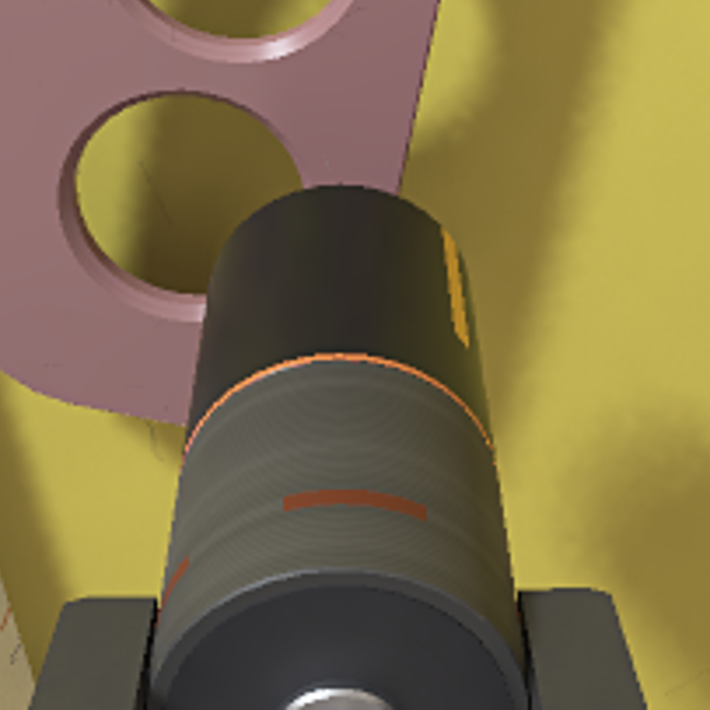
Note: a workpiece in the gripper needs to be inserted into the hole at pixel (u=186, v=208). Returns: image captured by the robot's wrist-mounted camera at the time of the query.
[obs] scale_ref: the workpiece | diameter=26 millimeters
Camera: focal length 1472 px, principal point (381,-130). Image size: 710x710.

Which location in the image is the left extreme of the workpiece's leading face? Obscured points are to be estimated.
(211,273)
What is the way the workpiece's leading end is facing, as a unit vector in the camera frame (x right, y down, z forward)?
[-0.03, -0.29, 0.96]
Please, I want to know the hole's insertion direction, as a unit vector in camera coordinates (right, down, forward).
[0.06, -0.29, 0.95]
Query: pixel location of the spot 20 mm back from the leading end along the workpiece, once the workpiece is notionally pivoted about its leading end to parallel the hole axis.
(320,432)
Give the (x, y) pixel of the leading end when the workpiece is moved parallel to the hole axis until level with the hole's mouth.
(353,202)
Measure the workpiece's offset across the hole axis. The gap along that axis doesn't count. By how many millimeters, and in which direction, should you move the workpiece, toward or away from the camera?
5.8 mm away from the camera
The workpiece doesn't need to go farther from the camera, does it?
Yes, it does.
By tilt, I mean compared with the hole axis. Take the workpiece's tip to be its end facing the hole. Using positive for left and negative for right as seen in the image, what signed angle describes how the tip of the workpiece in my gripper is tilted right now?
5°
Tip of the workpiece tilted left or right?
Left
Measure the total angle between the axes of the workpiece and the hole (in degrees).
5
